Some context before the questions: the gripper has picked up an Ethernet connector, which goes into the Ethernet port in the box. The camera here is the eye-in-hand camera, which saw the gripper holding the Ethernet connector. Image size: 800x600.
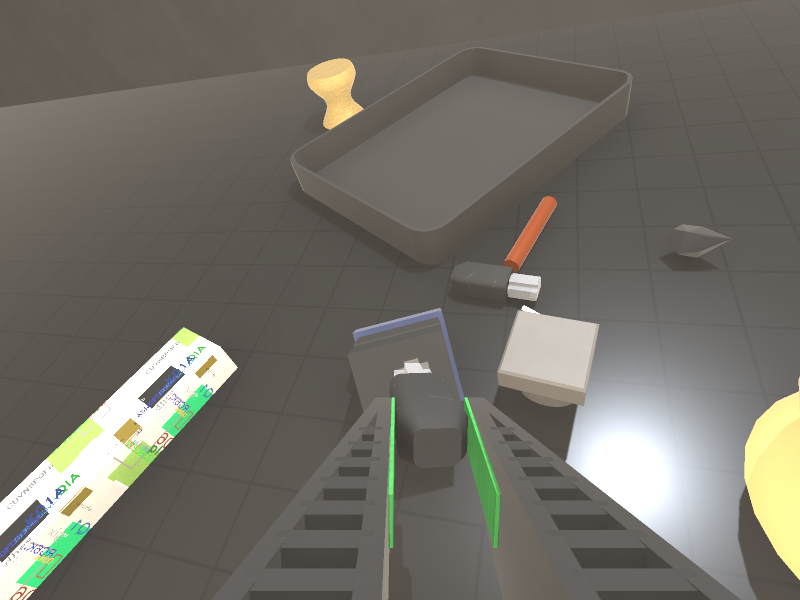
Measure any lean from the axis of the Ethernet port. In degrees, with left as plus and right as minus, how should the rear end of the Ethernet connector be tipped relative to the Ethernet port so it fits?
+8°

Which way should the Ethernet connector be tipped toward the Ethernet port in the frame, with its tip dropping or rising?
dropping

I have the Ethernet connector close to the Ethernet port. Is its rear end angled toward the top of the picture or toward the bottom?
Bottom

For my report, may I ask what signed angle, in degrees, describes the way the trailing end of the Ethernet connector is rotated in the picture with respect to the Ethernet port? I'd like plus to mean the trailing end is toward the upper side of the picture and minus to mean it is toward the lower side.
-5°

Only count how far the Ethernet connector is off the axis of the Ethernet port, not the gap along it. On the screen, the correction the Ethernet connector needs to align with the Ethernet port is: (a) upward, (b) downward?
(b) downward

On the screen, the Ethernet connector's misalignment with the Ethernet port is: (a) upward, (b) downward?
(a) upward

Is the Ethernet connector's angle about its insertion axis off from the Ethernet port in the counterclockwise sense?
No.

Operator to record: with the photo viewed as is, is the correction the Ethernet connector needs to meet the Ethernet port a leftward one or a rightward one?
Rightward

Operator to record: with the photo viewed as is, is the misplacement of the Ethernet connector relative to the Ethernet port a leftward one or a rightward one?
Leftward
